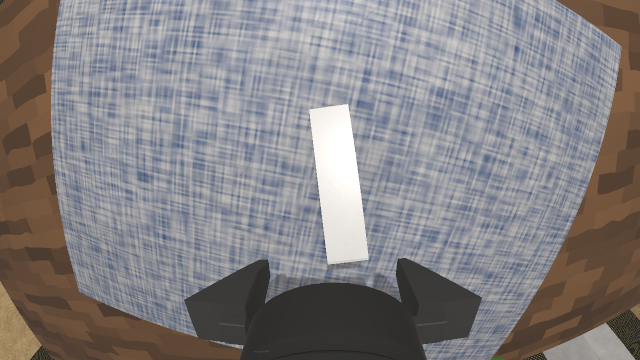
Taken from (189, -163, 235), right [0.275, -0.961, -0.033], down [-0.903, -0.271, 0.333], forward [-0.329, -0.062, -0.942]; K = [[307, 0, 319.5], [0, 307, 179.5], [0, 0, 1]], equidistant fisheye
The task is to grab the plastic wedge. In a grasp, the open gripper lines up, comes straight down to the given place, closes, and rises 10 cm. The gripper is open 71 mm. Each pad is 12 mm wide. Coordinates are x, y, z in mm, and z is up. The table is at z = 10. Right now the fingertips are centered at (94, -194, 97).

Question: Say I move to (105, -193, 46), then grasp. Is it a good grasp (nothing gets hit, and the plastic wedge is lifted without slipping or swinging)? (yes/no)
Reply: no

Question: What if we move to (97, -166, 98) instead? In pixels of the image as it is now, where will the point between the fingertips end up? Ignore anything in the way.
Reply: (285, 253)

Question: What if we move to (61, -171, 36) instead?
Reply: (291, 248)
